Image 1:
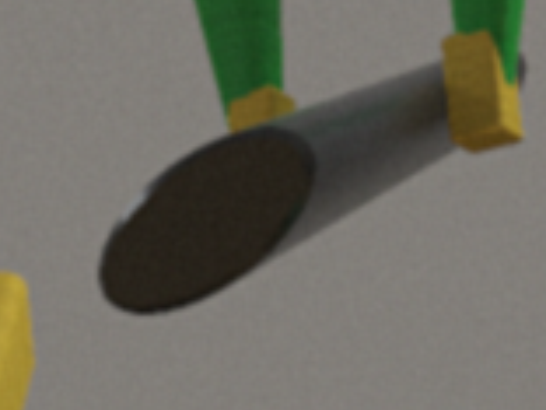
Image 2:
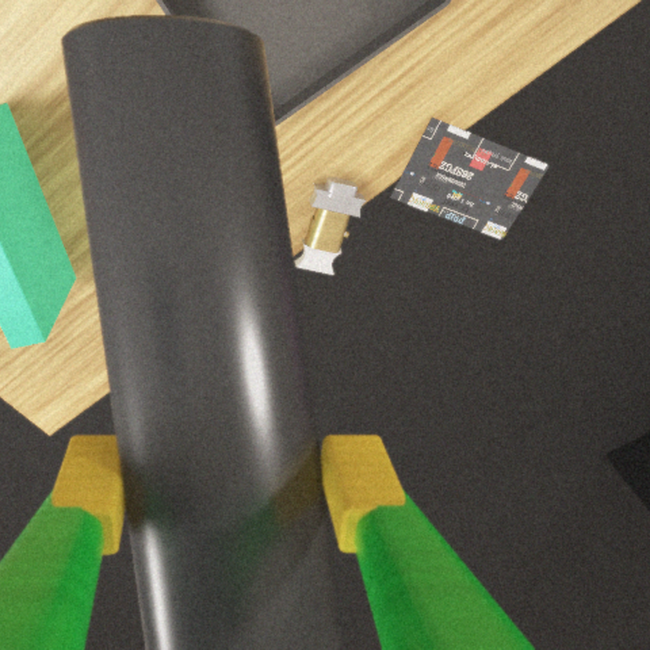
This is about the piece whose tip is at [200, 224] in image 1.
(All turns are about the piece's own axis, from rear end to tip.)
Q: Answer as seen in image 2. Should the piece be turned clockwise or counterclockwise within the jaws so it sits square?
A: counterclockwise
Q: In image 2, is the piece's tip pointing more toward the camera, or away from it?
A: away
